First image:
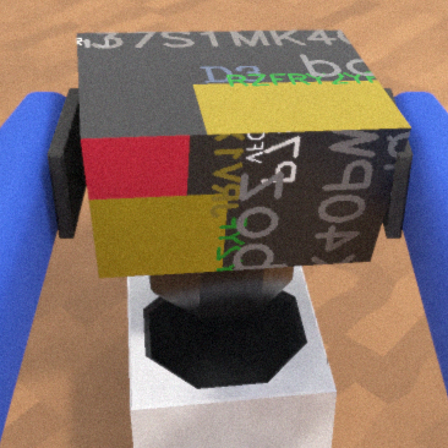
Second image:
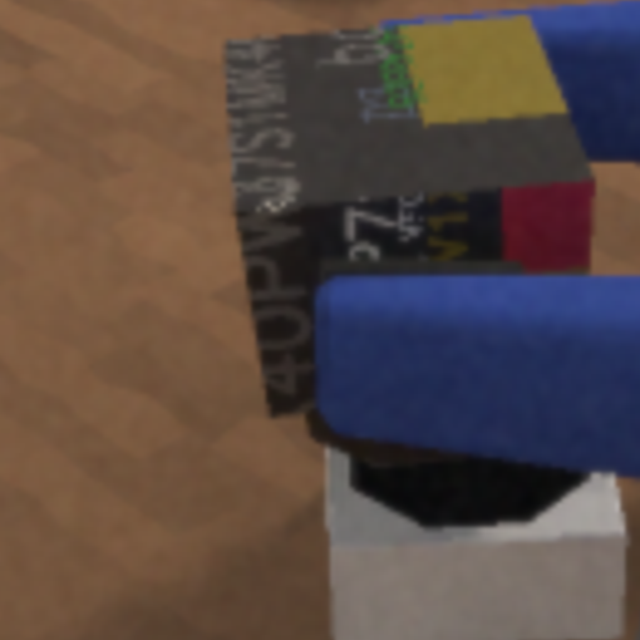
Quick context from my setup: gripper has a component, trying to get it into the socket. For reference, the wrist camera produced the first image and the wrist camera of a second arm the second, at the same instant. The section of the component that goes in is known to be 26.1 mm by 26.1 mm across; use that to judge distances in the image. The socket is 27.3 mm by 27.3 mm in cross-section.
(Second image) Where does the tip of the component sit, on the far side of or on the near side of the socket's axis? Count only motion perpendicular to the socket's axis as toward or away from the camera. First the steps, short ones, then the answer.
The second image: tip at (412, 409), socket at (468, 454)
The first image: tip at (217, 271), socket at (223, 325)
Let g be the gap along the axis, d the offset away from the second image's camera, and s the offset to the right in the second image
s ≈ -6.7 mm
In the second image it looks 5.5 mm out along the axis: 0.81 g + 0.58 d + 0.01 s = 5.5
In the first image it looks -1.1 mm across the axis (right is positive): 1.0 d + 0.05 s = -1.1
Solving: g = 7.4 mm, d = -0.8 mm
Answer: near side
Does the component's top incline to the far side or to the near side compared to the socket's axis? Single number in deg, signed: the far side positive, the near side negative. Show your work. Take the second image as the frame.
If it were straight, the component would be seen about 56° from end-on
It's seen about 59° from end-on
Its top leans 59 - 56 = 3° to the far side, so its tip points to the near side
Answer: 3
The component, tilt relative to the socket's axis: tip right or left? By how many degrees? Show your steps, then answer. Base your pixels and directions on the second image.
Tip at (412, 409)
30 mm back along its center line: (399, 186)
If it were straight, that would be at (409, 193)
The difference has a component of 10.0 px left
At about 8.7 px/mm, that's 10.0 / 8.7 = 1.1 mm
Its top leans asin(1.1 / 30) = 2° that way, so its tip points right
Answer: right, 2°
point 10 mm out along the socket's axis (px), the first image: (223, 284)
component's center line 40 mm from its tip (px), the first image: (229, 78)
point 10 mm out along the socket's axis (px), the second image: (468, 387)
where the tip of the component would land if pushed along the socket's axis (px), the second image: (413, 458)
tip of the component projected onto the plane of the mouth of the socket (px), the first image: (217, 300)
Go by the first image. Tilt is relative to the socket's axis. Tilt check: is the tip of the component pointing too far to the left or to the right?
left
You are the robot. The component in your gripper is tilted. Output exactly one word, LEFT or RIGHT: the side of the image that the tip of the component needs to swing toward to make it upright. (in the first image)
RIGHT
